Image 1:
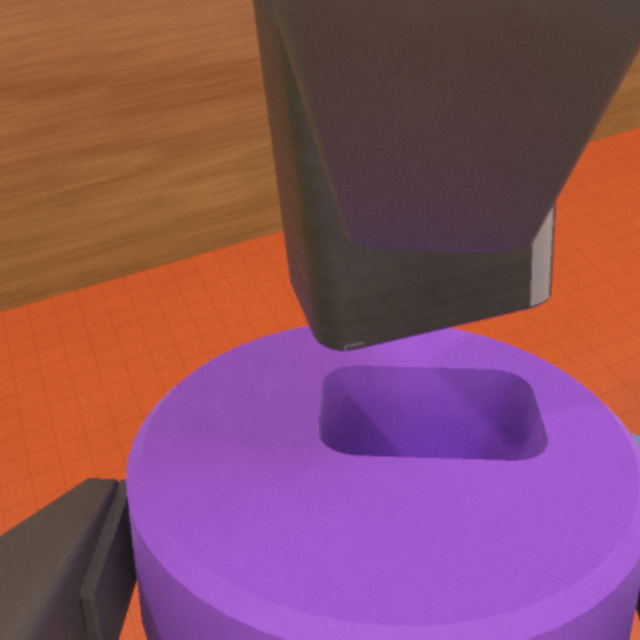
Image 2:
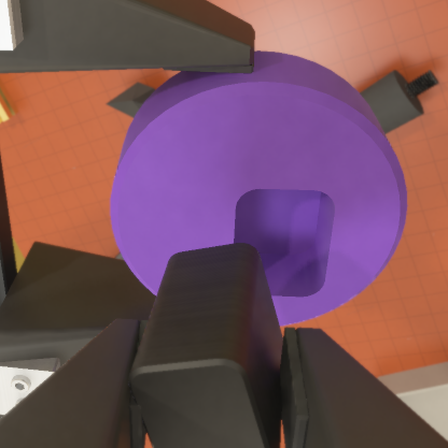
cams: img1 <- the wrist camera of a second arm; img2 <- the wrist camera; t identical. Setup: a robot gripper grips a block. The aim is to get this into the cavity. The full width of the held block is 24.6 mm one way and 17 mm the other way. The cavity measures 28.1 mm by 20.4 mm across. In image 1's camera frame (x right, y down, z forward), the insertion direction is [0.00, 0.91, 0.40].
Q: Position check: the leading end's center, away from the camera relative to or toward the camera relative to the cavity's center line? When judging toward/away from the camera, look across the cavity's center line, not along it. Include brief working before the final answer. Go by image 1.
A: Image 1: leading end at x=416, y=287, cavity at x=429, y=408
Image 2: leading end at x=226, y=303, cavity at x=281, y=245
Let g be the gap along the axis, d the offset away from image 1's camera, and s the offset to the right in image 1
s ≈ -2.3 mm
In image 1 it looks 12.3 mm out along the axis: 0.83 g + 0.55 d + 0.01 s = 12.3
In image 2 it looks -11.4 mm across the axis (right is positive): 0.96 d - 0.29 s = -11.4
Solving: g = 23.2 mm, d = -12.6 mm
So: Toward
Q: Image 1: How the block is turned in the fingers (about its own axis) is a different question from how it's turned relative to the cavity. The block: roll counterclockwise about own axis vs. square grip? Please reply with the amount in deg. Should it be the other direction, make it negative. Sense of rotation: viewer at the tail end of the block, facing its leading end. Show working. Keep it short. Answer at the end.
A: Across its leading end, its midline runs from x=307, y=312 to x=520, y=264
Square in the fingers, that would run from x=304, y=293 to x=530, y=281
So it's rolled about 17° counterclockwise
So: 17
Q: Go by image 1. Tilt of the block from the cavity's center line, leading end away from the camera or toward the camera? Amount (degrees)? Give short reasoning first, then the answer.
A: If it were straight, the block would be seen about 64° from end-on
It's seen about 57° from end-on
Its tail end leans 64 - 57 = 7° toward the camera, so its leading end points away from the camera
So: Away, 7°
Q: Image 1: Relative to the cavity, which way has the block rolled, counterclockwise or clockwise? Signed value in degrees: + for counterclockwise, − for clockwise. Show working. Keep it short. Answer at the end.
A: Across its leading end, its midline runs from x=307, y=312 to x=520, y=264
Matched to the cavity, that would run from x=304, y=293 to x=530, y=281
So it's rolled about 17° counterclockwise
So: 17
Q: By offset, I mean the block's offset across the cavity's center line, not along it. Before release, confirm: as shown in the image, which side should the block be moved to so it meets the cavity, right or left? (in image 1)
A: Right
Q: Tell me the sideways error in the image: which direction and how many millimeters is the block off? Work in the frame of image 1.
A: Left, 2.3 mm
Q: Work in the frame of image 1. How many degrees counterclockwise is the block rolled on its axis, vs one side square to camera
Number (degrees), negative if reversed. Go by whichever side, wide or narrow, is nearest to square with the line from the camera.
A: 18
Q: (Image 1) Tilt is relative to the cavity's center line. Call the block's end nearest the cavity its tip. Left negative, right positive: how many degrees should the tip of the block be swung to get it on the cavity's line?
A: -4°
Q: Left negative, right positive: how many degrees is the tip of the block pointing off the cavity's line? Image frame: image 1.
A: 4°
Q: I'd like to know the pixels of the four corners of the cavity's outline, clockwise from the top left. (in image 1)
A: x=323, y=364, x=526, y=370, x=555, y=462, x=315, y=454
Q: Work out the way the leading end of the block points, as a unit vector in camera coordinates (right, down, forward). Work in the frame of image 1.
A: [0.09, 0.86, 0.51]
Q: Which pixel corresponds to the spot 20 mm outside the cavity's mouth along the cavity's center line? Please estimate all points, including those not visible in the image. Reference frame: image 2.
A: x=291, y=308
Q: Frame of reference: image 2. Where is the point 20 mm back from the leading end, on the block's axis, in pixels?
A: x=213, y=378
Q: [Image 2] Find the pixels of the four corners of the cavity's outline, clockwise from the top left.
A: x=236, y=188, x=337, y=190, x=322, y=297, x=230, y=294
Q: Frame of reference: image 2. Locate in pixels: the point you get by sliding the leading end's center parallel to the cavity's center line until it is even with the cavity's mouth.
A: x=224, y=230
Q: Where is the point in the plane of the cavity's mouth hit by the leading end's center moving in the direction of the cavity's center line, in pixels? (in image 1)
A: x=407, y=468
